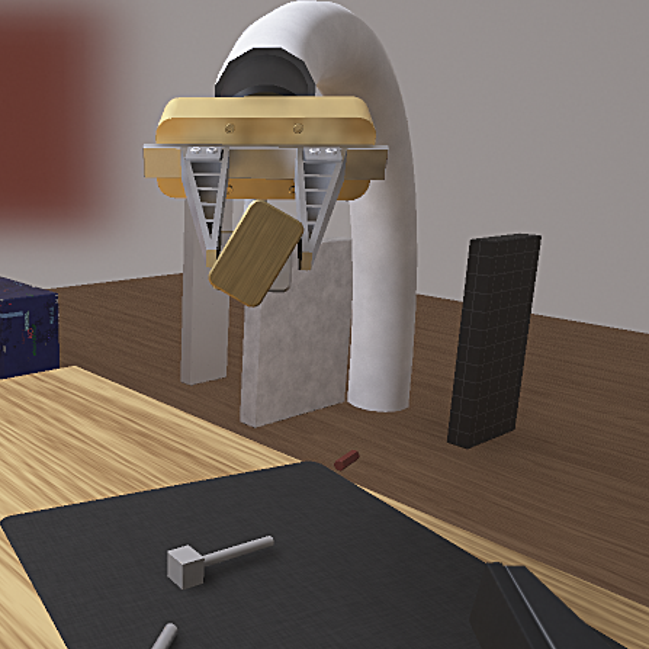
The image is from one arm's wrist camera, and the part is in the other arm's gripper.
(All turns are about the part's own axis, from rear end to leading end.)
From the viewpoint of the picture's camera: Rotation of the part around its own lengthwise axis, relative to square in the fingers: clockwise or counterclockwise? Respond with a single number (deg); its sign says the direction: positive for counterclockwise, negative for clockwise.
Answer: -29
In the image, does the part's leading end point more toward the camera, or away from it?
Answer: toward
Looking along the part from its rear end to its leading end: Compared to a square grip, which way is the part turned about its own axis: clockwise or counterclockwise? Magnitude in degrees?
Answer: counterclockwise, 29°
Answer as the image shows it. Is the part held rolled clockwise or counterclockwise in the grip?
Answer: clockwise
